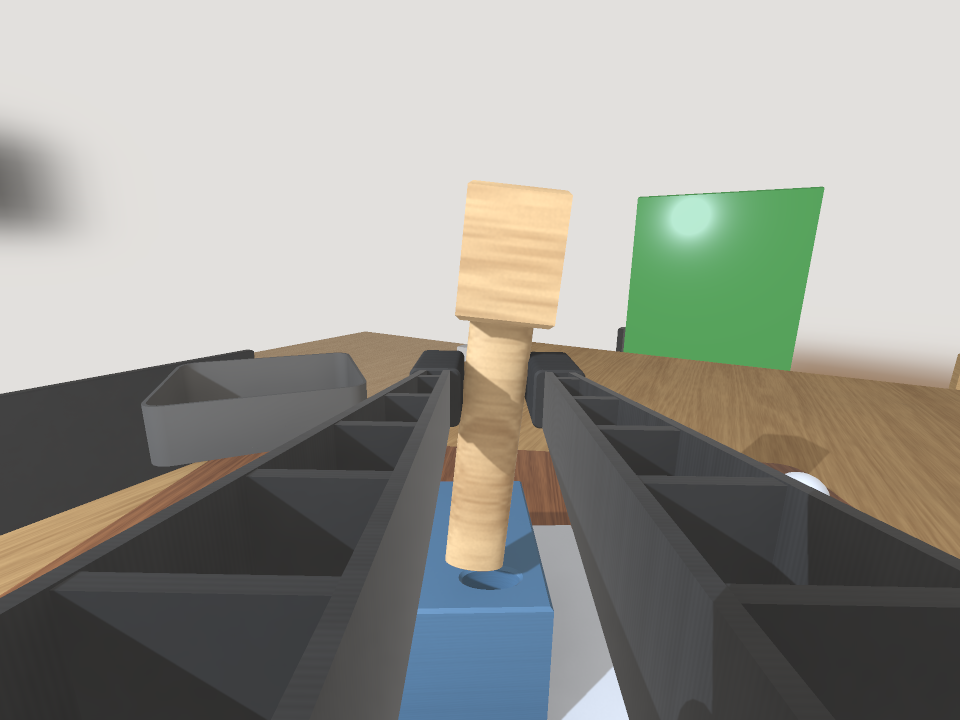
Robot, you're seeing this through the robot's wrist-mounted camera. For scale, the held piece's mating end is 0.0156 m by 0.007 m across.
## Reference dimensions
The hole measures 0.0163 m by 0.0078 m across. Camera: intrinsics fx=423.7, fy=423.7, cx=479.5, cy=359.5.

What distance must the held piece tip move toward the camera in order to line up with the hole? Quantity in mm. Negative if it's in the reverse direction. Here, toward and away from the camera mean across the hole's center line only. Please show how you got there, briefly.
Tip at [473, 563], hole at [490, 576]
Gap along the axis ≈ 7.1 mm
Pushed straight in, it lands at [473, 585]
Its miss has a component of 9.3 px toward the camera
Scale that way ≈ 2.66 px/mm
Offset = 9.3 / 2.66 = 3.5 mm
Final answer: -3.5

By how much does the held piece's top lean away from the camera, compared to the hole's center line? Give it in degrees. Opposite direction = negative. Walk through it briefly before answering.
If it were straight, the held piece would be seen about 51° from end-on
It's seen about 54° from end-on
Its top leans 54 - 51 = 3° away from the camera, so its tip points toward the camera
Final answer: 3

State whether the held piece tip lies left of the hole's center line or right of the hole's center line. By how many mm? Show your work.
Tip at [473, 563], hole at [490, 576]
Gap along the axis ≈ 7.1 mm
Pushed straight in, it lands at [473, 585]
Its miss has a component of 17.1 px left
Scale that way ≈ 3.61 px/mm
Offset = 17.1 / 3.61 = 4.7 mm
Final answer: left, 4.7 mm

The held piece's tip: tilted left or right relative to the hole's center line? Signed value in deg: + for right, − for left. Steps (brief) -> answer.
Tip at [473, 563]
50 mm back along its center line: [494, 383]
If it were straight, that would be at [476, 385]
The difference has a component of 18.7 px right
At about 4.08 px/mm, that's 18.7 / 4.08 = 4.6 mm
Its top leans asin(4.6 / 50) = 5° that way, so its tip points left
Final answer: -5

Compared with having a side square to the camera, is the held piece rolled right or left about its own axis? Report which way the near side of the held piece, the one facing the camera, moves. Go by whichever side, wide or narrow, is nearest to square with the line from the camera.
right

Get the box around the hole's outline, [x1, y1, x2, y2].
[462, 567, 519, 587]

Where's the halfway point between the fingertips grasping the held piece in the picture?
[494, 375]

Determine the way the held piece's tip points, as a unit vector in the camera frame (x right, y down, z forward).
[-0.11, 0.98, 0.17]

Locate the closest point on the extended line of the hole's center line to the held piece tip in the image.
[491, 554]
